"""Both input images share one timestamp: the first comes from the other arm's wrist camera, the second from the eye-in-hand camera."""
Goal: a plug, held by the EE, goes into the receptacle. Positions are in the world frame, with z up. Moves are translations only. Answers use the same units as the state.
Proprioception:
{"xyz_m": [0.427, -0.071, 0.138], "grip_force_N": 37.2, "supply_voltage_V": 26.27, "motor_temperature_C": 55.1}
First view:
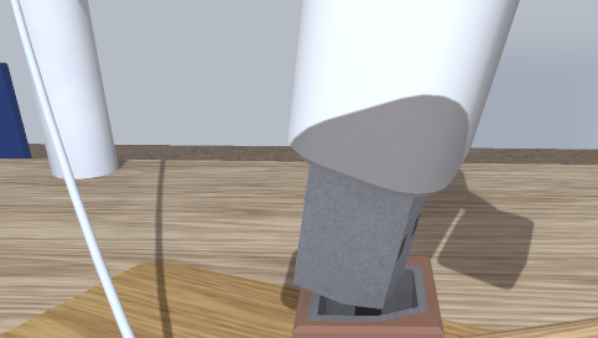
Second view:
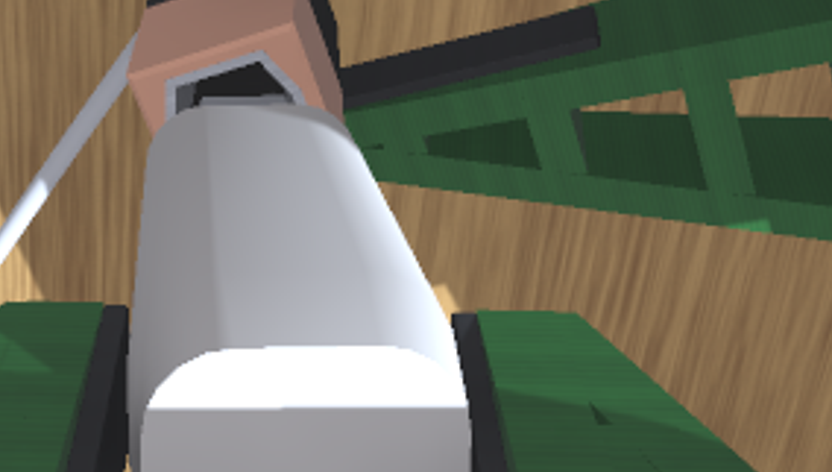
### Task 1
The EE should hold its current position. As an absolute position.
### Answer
[0.427, -0.071, 0.138]
